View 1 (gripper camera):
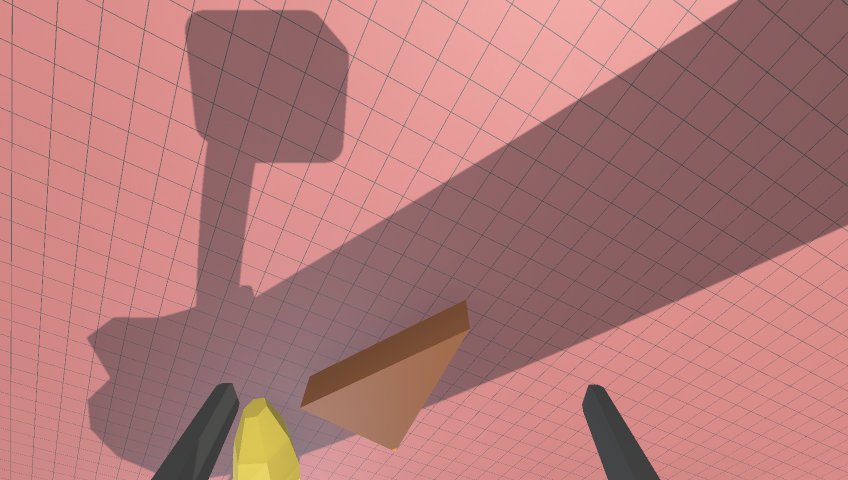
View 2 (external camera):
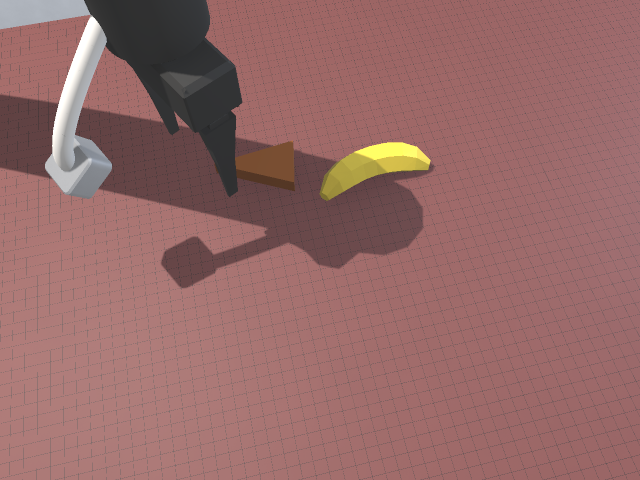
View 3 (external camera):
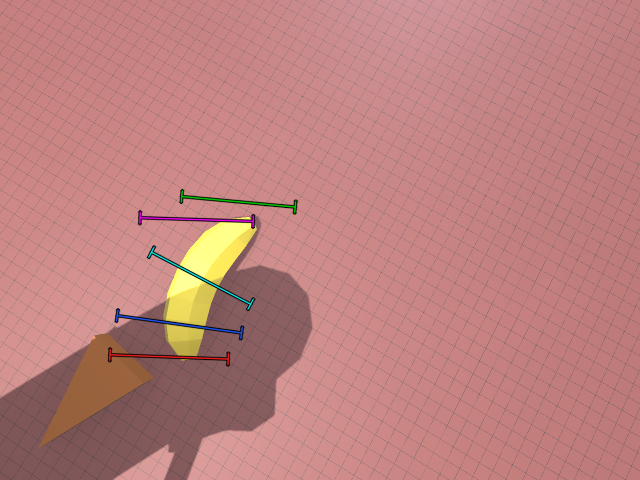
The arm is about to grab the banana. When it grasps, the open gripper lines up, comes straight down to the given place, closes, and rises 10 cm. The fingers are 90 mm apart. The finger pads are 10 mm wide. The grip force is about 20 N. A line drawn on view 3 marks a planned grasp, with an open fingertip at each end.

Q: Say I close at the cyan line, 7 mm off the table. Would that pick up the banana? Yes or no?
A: Yes
